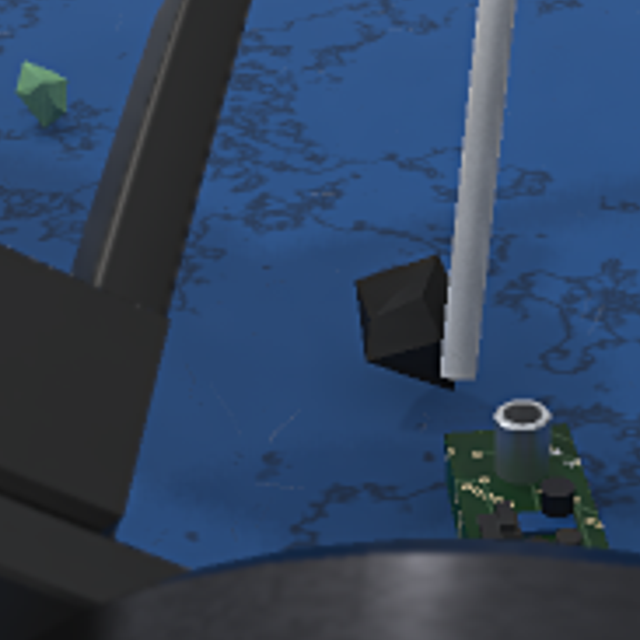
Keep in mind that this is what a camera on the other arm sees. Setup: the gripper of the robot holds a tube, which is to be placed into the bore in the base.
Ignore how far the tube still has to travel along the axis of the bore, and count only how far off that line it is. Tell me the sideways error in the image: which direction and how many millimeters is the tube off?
Left, 11.4 mm
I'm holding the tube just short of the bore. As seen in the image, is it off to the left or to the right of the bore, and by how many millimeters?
To the left, 11.4 mm
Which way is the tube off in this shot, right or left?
It's off to the left.
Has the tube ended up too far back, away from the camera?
Yes
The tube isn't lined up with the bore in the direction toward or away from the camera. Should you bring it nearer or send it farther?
Nearer
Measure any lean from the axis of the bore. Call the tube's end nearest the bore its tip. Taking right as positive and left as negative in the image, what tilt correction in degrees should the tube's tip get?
6°
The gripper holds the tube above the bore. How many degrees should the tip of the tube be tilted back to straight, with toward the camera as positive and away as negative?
-20°
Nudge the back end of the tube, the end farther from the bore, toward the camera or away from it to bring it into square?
Toward the camera
